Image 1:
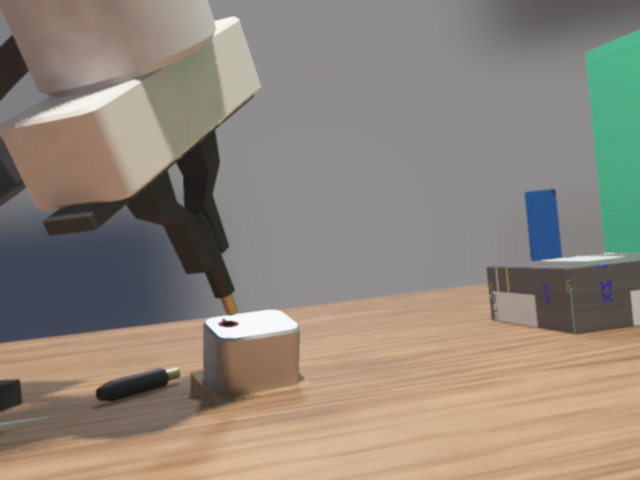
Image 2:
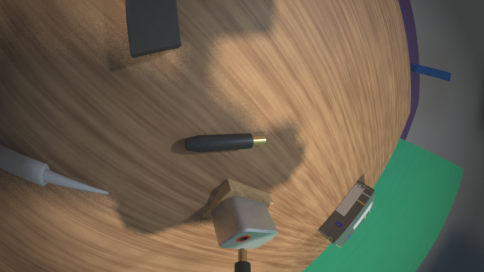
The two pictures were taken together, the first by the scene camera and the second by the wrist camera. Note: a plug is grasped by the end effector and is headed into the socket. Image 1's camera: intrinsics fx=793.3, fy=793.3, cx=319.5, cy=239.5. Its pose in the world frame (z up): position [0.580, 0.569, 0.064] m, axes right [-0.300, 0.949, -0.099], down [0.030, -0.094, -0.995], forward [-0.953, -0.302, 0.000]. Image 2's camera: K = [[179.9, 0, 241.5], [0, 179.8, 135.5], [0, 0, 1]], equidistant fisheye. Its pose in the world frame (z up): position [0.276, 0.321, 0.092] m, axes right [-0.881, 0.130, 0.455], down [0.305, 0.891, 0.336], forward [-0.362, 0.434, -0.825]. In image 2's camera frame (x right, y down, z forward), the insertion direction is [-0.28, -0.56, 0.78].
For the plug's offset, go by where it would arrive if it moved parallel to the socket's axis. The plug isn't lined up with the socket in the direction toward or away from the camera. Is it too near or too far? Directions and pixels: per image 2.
Too far

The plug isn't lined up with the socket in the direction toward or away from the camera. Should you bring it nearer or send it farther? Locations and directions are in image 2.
Nearer

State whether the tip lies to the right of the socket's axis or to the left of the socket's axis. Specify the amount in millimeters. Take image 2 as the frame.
Left, 2.7 mm

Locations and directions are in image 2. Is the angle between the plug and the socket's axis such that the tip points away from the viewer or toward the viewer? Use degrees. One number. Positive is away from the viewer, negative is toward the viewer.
+16

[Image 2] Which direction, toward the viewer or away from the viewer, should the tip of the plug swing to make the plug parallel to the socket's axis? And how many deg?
Toward, 16°

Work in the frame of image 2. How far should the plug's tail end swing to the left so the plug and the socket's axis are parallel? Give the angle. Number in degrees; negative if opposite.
-14
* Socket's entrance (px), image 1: (228, 323)
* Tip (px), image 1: (232, 313)
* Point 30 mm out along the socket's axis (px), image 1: (228, 258)
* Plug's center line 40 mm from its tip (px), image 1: (201, 233)
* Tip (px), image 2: (242, 249)
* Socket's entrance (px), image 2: (243, 238)
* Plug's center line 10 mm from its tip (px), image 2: (242, 262)
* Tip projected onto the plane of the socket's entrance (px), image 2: (239, 241)
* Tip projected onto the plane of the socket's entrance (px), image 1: (232, 326)
